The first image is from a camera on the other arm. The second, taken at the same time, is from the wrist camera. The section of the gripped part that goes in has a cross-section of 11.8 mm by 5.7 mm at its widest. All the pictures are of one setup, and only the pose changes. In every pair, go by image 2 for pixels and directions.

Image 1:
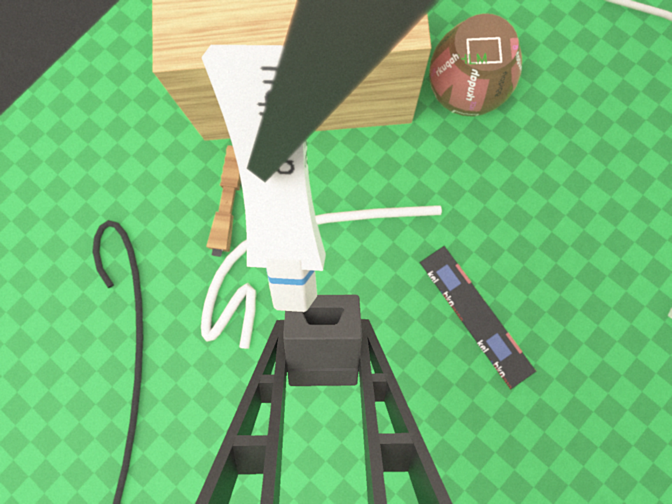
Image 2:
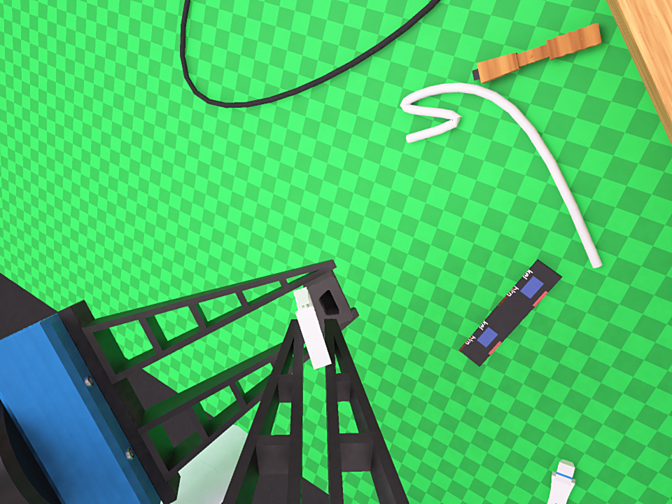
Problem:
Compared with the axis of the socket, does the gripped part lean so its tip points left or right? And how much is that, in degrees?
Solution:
1.7° left
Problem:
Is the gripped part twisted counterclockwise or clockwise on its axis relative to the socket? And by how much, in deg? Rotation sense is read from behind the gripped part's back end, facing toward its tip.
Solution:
7.5° clockwise
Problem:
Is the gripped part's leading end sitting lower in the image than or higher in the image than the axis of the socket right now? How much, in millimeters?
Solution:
3.4 mm higher
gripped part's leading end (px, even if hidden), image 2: (305, 305)

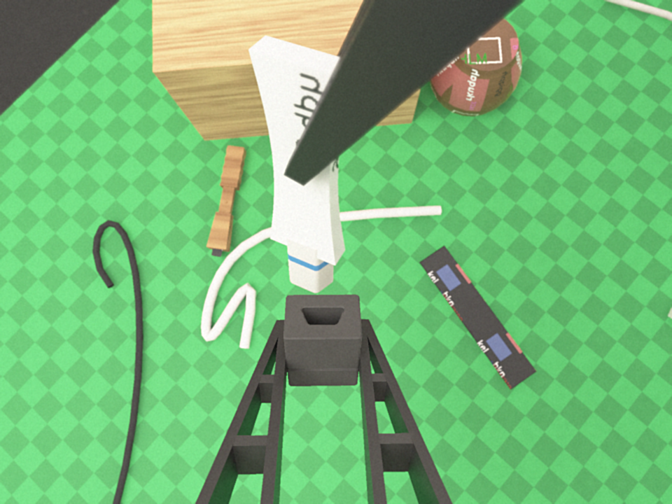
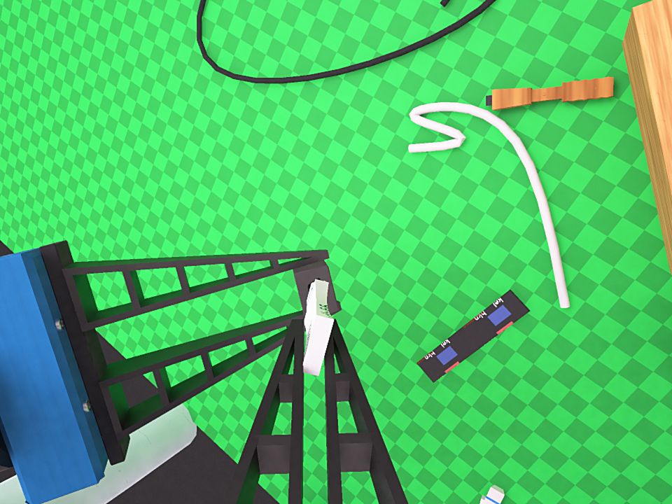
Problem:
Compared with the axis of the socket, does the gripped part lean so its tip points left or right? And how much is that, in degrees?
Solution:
4.3° right
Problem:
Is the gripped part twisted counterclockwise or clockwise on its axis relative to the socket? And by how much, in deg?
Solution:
27.8° clockwise
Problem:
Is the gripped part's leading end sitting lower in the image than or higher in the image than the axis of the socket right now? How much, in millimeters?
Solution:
3.4 mm higher
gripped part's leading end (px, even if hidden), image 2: (315, 293)

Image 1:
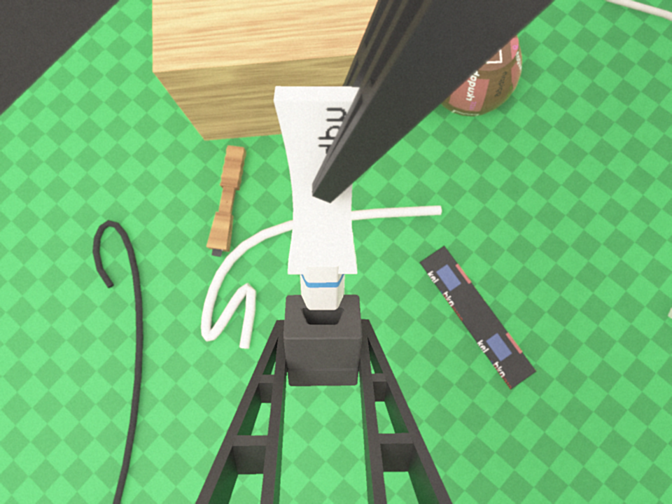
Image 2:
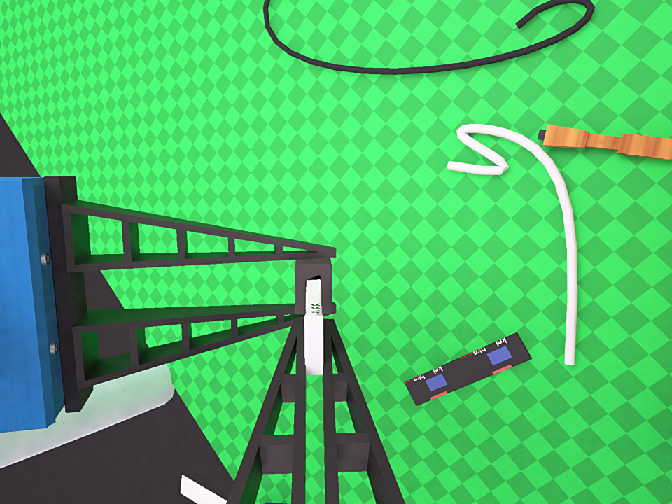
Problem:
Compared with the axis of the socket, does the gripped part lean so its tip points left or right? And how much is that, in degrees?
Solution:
0.0°
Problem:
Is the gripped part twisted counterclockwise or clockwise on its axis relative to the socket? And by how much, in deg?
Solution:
0.0°
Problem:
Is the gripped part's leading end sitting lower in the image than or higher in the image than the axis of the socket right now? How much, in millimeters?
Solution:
0.0 mm
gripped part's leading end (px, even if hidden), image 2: (313, 293)

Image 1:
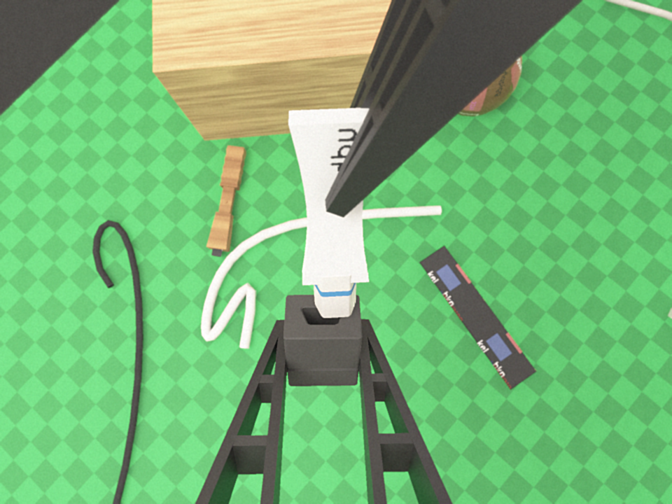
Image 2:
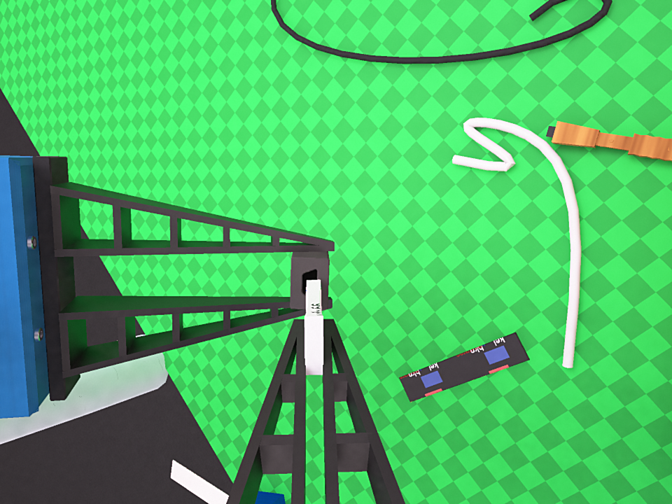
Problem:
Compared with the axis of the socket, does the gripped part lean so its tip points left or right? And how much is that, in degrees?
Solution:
0.4° left
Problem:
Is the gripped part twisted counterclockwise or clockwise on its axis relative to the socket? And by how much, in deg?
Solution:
2.1° counterclockwise
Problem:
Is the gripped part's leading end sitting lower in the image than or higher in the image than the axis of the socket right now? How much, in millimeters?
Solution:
3.8 mm lower
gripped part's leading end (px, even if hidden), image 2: (313, 293)
